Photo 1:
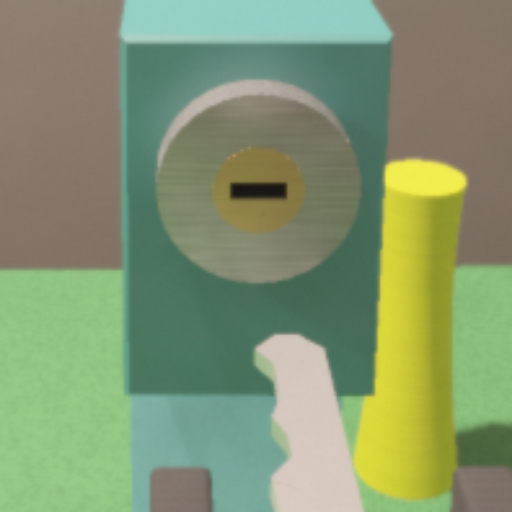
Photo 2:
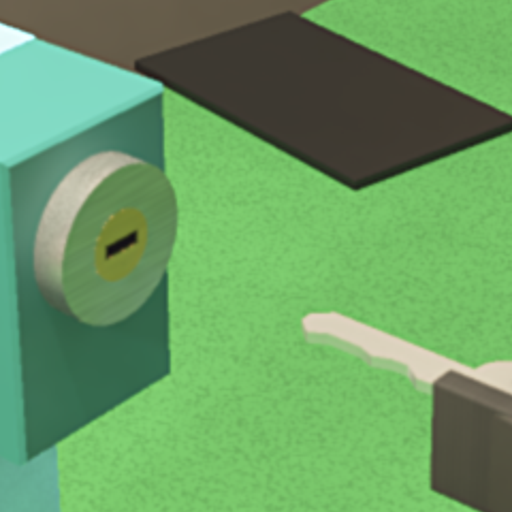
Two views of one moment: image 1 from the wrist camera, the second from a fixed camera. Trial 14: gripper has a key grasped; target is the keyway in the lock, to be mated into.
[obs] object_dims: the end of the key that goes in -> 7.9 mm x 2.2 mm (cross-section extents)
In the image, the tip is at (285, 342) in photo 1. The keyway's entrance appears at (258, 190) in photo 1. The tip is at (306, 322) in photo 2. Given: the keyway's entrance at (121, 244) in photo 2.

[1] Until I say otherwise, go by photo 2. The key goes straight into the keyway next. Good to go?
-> Yes. It's lined up and straight, so guide it straight in.
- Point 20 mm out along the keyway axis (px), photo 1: (269, 252)
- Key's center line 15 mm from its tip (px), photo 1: (300, 421)
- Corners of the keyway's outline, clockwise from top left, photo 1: (230, 182), (287, 182), (286, 199), (230, 199)
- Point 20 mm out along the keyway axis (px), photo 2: (205, 280)
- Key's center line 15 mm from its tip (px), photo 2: (379, 352)
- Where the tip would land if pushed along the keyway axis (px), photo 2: (121, 244)
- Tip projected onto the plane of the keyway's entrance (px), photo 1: (259, 190)
